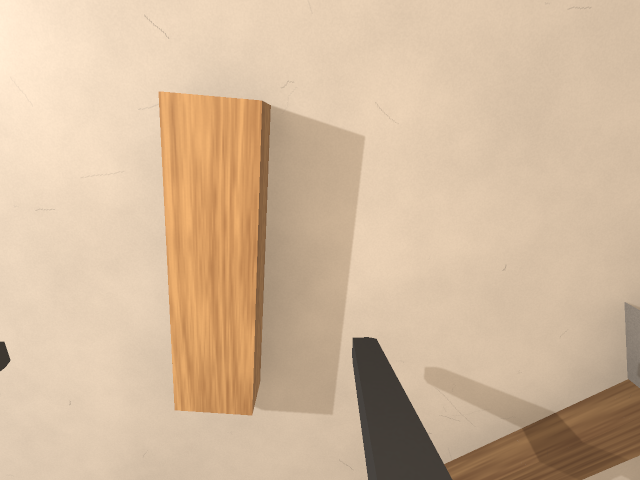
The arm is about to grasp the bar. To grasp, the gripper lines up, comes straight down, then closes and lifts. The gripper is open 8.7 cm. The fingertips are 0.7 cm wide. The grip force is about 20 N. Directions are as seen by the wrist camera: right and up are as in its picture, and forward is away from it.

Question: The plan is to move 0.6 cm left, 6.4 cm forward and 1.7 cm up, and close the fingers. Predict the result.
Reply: It's held firmly, and lifts cleanly.

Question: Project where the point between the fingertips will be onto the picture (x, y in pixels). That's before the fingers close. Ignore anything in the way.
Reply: (225, 263)

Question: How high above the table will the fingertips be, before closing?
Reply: 0.7 cm
